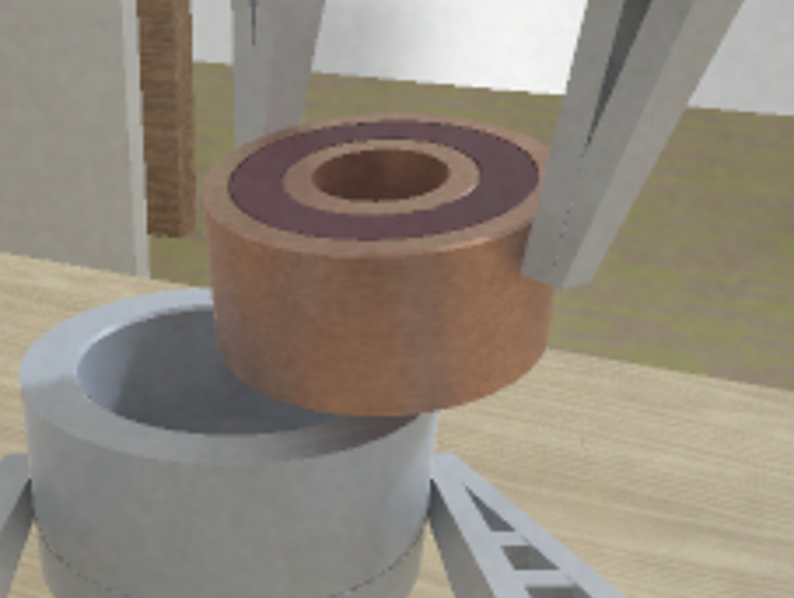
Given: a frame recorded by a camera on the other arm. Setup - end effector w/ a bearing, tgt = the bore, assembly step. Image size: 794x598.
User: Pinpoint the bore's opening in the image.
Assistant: (230, 360)
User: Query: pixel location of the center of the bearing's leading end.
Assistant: (379, 323)
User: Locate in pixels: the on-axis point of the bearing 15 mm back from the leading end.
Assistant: (380, 181)
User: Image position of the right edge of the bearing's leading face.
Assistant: (547, 317)
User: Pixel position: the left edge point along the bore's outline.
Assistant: (79, 356)
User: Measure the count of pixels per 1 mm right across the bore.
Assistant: 9.1
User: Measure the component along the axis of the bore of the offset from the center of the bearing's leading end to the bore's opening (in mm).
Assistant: 6.7 mm
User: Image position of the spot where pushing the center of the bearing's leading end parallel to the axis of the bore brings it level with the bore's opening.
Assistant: (374, 383)
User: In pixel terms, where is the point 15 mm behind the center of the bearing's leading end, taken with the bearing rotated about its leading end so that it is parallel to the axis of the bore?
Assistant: (391, 174)
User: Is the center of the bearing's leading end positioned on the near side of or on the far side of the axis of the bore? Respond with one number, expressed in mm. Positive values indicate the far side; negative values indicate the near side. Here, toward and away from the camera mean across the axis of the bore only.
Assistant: -4.6
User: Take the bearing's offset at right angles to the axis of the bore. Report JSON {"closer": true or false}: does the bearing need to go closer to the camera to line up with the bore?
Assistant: {"closer": false}
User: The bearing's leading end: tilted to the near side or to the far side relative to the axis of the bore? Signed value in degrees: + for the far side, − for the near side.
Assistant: 7
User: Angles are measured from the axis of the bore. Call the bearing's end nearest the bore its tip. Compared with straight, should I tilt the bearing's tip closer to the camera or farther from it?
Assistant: Closer to the camera.
